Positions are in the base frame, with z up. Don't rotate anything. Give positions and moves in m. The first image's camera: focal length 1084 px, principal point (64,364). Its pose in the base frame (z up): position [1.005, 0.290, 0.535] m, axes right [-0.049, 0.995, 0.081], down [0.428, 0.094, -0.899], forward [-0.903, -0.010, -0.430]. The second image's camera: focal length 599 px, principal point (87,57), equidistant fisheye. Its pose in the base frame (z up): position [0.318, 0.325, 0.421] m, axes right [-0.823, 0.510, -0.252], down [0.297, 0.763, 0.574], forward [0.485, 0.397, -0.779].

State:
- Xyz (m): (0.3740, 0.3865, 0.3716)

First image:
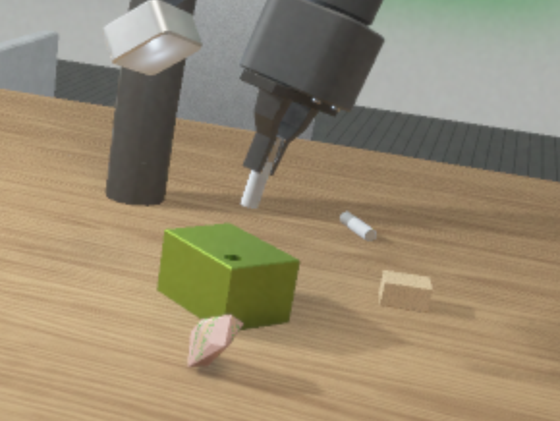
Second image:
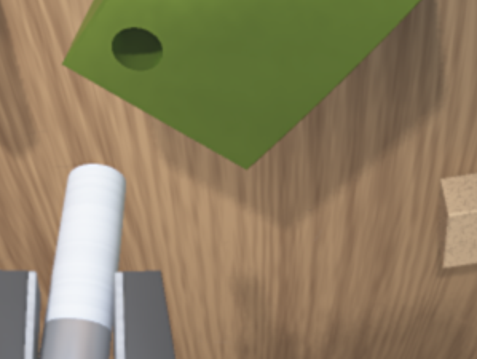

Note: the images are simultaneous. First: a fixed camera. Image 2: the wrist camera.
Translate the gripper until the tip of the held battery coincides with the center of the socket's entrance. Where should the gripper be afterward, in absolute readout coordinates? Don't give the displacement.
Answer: (0.3710, 0.3823, 0.3373)
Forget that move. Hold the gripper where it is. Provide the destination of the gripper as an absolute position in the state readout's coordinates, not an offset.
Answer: (0.3740, 0.3865, 0.3716)
